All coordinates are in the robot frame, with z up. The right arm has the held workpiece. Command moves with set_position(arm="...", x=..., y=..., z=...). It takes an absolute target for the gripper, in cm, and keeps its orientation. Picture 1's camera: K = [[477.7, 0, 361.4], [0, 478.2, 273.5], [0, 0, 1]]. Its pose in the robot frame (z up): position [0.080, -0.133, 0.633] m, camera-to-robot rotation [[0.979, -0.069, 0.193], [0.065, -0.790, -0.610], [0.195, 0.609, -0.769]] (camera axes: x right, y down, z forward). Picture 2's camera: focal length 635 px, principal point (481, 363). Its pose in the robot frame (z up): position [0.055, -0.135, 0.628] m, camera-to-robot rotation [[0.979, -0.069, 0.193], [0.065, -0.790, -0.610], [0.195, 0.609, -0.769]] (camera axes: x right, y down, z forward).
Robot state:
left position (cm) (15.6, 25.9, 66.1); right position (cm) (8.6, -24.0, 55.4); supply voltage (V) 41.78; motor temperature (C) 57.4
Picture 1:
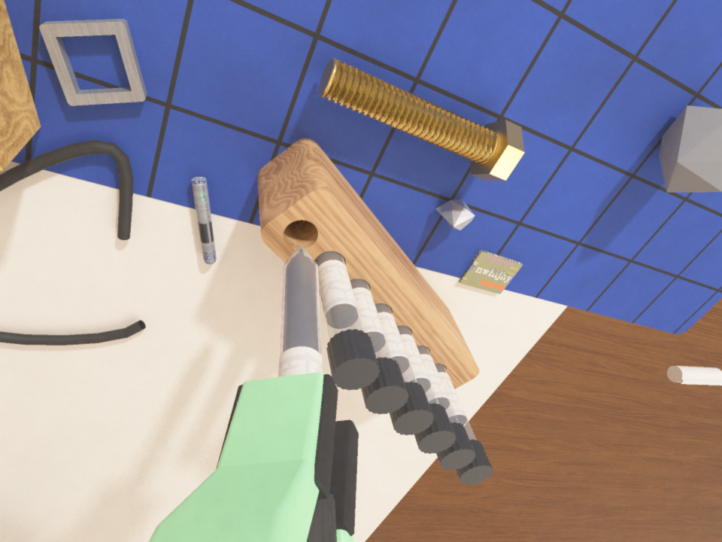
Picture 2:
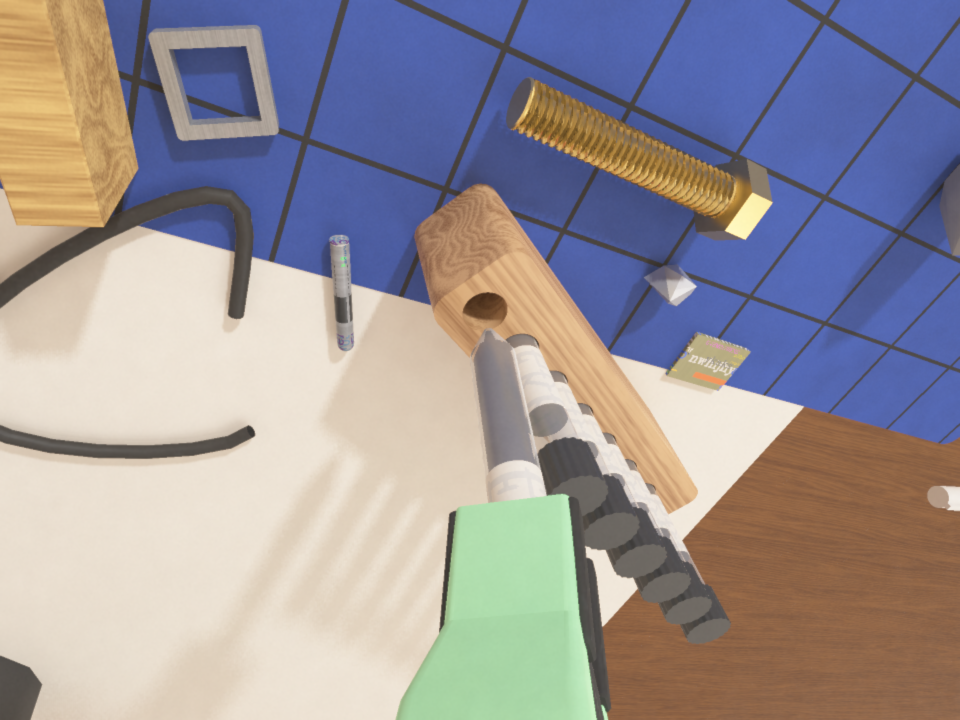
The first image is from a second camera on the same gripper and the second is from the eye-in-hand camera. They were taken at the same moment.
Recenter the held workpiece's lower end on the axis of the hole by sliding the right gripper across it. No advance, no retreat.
set_position(arm="right", x=8.7, y=-23.9, z=55.4)
